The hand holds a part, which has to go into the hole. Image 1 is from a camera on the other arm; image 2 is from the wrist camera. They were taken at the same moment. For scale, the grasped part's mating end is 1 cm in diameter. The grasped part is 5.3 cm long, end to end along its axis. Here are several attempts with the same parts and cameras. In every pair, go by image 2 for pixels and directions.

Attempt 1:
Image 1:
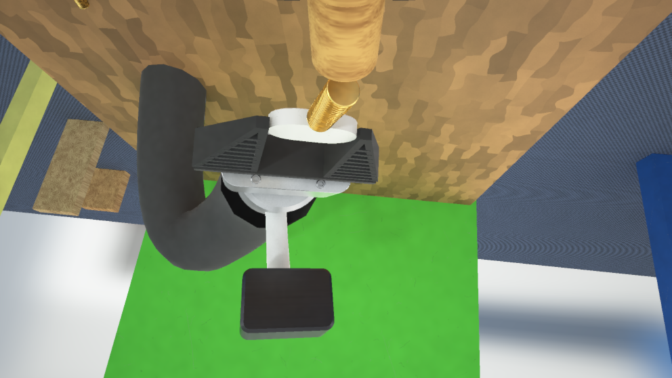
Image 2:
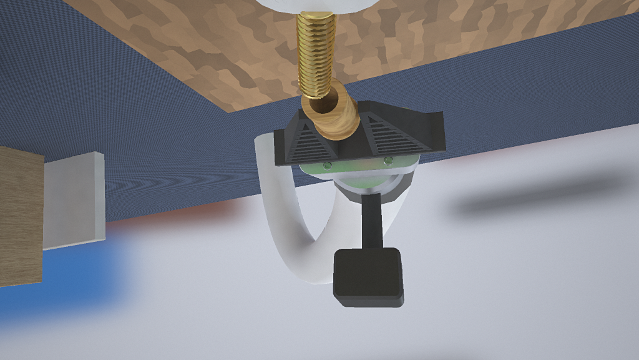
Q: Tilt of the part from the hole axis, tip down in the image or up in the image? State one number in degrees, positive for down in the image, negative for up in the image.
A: 19

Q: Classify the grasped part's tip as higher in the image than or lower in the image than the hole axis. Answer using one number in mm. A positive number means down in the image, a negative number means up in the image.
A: 0.0

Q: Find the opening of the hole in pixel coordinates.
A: x=323, y=98

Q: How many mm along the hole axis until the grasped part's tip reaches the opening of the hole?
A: 12.2 mm

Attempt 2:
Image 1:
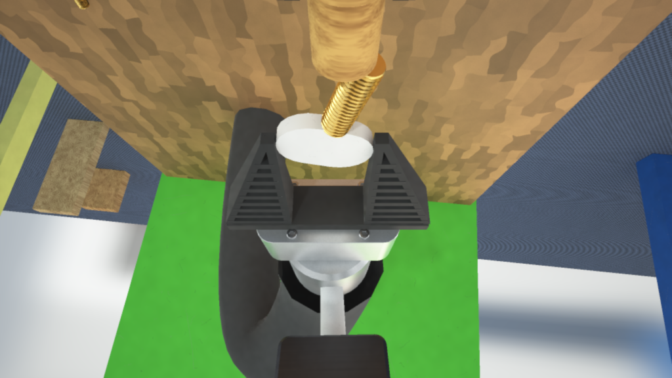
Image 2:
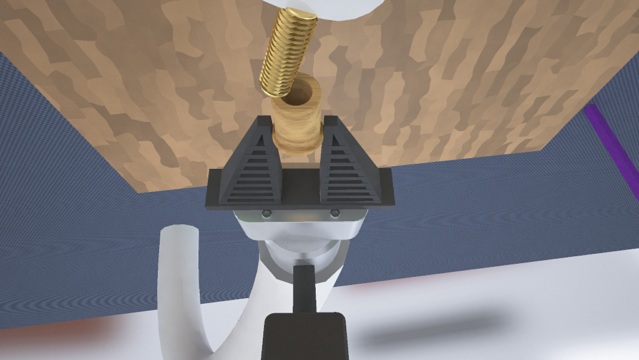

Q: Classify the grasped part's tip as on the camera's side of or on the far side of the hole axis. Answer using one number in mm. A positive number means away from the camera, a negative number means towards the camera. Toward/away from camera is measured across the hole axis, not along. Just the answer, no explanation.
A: 1.3

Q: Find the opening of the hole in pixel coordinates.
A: x=295, y=91

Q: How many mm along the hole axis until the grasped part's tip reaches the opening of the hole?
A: 2.3 mm
